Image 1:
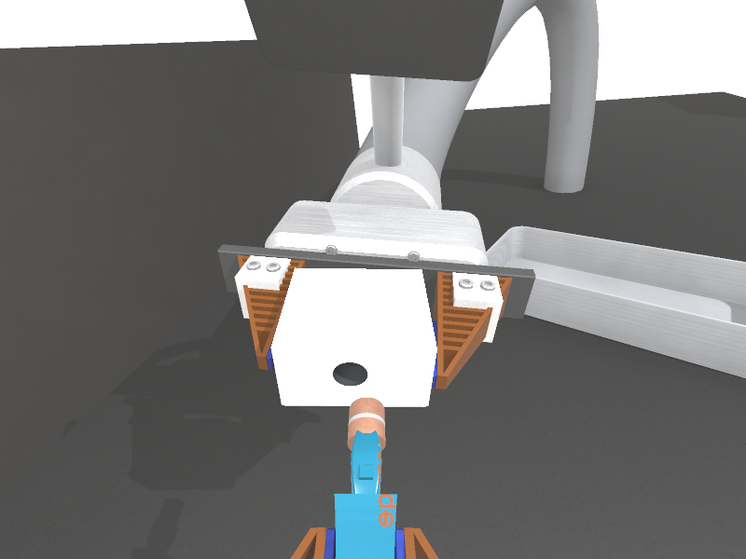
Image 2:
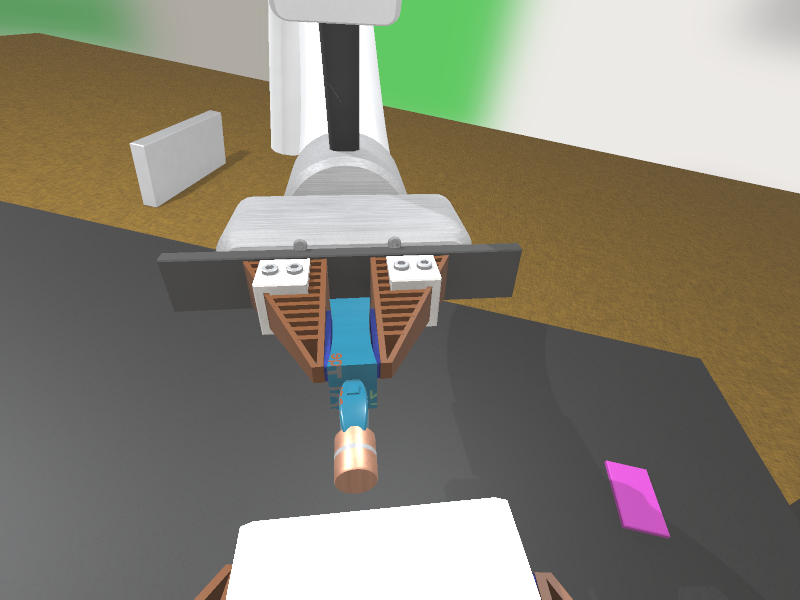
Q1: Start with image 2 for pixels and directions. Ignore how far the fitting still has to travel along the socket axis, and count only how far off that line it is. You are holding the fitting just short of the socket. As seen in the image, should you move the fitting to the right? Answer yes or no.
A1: Yes

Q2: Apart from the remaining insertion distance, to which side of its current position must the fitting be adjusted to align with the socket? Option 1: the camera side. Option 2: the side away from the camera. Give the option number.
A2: 1
